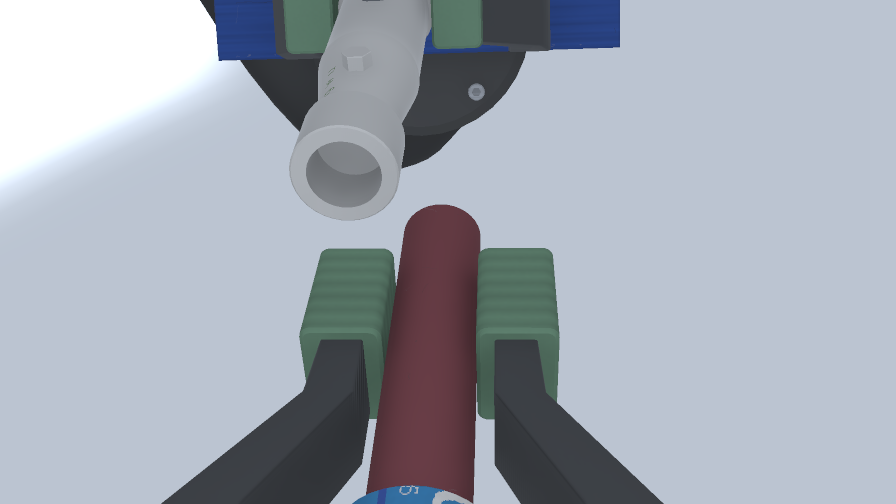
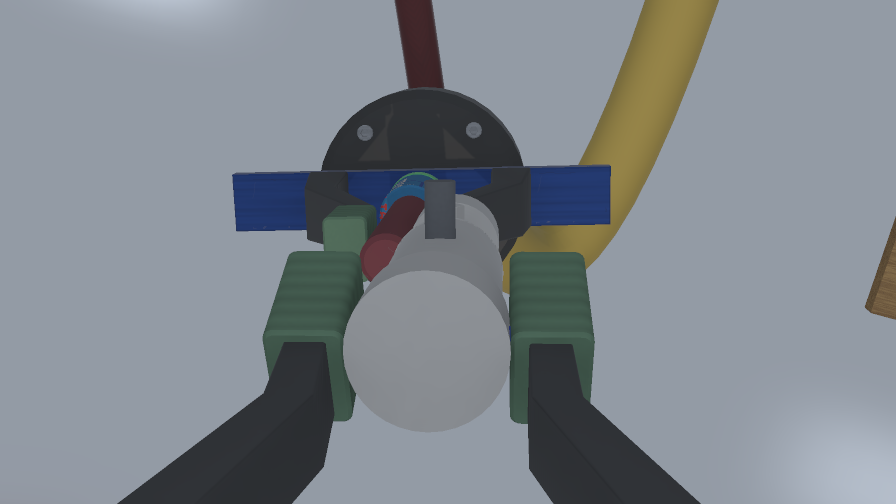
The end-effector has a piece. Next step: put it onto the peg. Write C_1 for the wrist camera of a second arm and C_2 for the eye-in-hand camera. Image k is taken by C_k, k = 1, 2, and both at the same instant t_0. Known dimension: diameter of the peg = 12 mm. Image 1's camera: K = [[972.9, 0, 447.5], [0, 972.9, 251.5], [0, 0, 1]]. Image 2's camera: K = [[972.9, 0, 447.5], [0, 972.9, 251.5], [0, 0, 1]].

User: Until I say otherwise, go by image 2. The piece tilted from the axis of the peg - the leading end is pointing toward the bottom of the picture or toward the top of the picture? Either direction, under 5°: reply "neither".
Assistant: neither

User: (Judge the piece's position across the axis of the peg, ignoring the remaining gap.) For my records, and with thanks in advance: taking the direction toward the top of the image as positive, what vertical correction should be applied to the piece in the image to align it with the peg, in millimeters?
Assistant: -7 mm

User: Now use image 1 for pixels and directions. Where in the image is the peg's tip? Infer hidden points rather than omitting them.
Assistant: (442, 232)

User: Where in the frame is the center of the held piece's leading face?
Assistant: (343, 175)

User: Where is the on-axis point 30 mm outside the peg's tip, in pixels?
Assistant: (450, 142)

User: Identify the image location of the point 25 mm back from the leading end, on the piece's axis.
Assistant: (362, 105)

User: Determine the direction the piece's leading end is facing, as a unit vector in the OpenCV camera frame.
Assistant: [-0.04, 0.57, -0.82]

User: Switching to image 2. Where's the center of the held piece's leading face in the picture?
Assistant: (456, 236)

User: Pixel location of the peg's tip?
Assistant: (385, 261)

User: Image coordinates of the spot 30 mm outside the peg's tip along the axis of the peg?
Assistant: (367, 295)

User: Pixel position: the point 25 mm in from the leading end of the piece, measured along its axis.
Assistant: (450, 260)

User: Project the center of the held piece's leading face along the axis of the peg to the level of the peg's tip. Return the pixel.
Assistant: (457, 230)

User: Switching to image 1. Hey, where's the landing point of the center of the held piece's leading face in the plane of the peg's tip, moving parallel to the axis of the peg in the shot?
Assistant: (338, 197)
